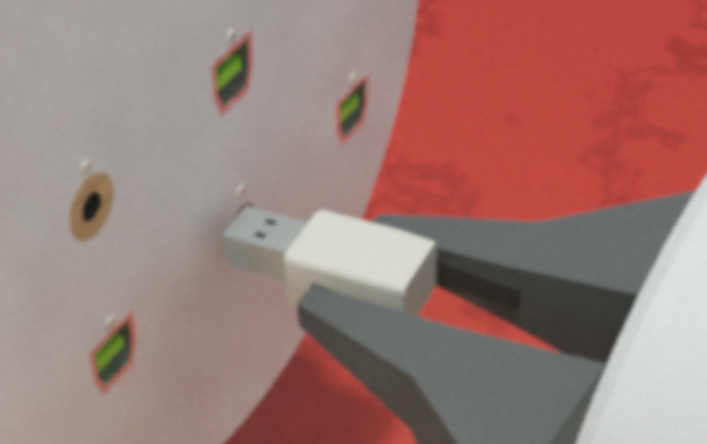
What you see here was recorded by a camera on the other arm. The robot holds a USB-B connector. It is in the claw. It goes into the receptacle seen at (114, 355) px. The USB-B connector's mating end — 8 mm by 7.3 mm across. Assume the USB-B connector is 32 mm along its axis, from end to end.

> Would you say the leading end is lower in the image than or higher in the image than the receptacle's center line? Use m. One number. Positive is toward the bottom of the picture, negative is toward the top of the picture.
-0.0240
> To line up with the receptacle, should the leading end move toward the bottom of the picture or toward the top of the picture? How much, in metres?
0.0240 m down
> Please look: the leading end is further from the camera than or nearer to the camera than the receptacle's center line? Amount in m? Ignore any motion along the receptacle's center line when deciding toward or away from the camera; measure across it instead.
0.0167 m further
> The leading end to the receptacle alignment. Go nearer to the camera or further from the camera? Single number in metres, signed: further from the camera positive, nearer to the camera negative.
-0.0167
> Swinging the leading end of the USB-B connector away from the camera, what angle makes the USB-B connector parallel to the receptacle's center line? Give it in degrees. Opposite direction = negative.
2.3
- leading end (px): (235, 238)
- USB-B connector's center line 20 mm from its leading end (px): (348, 269)
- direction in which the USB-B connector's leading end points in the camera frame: [-0.88, -0.29, 0.37]
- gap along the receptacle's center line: 0.0029 m
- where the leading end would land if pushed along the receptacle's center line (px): (220, 232)
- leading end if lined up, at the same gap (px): (129, 362)
